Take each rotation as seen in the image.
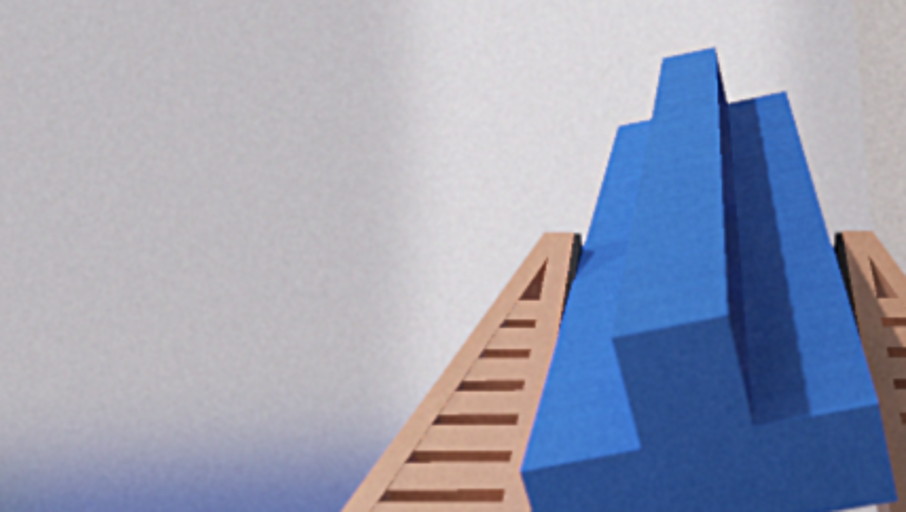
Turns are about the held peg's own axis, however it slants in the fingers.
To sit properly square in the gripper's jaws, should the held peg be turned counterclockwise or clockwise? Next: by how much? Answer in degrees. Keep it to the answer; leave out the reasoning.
Clockwise, 12 degrees
